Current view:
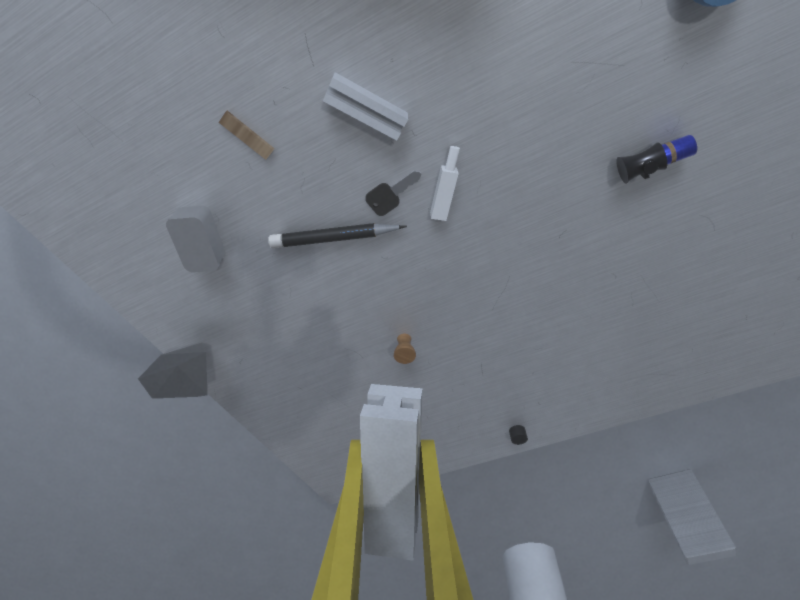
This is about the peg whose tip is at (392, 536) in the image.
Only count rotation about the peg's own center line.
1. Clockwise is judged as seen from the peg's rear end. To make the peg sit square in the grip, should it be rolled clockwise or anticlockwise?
Anticlockwise

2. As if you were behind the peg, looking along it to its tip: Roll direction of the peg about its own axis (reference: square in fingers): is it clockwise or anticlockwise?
Clockwise
